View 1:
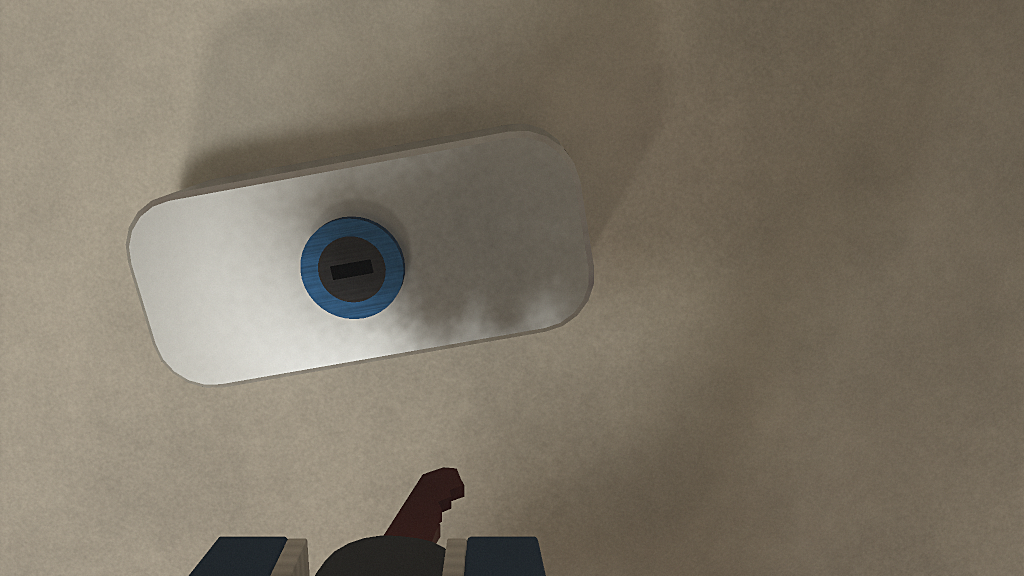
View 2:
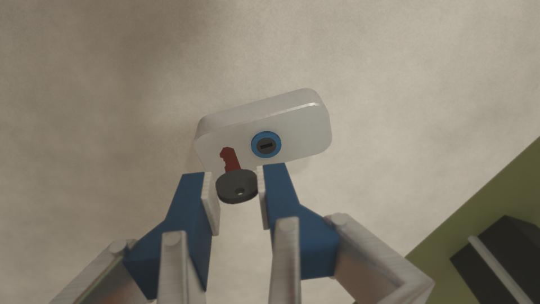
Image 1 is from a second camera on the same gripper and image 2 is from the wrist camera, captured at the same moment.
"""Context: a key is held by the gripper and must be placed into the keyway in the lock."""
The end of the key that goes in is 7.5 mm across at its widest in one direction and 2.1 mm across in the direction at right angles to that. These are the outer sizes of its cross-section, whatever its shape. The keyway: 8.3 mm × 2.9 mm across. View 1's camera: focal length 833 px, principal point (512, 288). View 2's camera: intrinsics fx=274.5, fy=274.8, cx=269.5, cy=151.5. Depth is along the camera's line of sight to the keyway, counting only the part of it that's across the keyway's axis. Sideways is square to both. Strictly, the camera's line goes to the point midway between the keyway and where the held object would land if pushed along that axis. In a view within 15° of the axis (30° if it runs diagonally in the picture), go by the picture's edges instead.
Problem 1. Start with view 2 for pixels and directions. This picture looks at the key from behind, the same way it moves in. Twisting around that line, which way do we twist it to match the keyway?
Counterclockwise.
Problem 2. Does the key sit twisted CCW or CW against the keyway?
It sits twisted 10° CW.
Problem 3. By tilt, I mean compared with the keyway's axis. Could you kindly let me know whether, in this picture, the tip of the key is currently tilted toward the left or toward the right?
The tip is tilted toward the left.
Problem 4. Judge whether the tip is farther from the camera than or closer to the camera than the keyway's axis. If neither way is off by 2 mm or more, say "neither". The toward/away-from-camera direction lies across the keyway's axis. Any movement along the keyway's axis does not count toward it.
Closer
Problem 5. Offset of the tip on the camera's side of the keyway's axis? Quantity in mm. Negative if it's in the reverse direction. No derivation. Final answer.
24.4
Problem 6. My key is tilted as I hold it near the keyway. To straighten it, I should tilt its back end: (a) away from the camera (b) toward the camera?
a
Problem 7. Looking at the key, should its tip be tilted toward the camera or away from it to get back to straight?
toward
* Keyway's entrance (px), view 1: (351, 269)
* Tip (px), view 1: (450, 473)
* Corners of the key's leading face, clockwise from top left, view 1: (443, 467), (456, 468), (457, 479), (443, 478)
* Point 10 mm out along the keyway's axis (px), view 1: (341, 281)
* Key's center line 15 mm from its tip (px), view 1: (422, 522)
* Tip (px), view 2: (225, 148)
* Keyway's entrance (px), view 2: (266, 146)
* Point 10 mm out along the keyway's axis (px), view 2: (267, 154)
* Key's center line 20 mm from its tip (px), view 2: (233, 171)
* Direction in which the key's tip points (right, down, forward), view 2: [-0.30, -0.52, 0.80]
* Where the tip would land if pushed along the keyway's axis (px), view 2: (227, 115)
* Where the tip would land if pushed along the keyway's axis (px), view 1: (462, 391)
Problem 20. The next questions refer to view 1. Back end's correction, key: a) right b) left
a
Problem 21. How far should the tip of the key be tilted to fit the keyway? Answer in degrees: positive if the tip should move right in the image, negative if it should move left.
-10°
